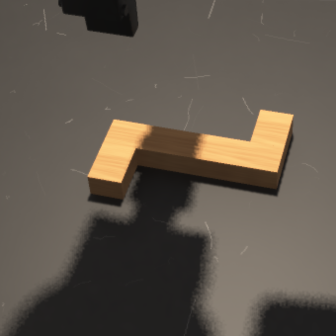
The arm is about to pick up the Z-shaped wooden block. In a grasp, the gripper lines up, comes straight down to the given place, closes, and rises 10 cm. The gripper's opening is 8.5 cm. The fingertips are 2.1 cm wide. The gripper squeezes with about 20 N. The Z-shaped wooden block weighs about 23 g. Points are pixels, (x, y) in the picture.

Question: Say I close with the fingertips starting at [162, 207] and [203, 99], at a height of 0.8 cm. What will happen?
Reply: It's held firmly, and lifts cleanly.
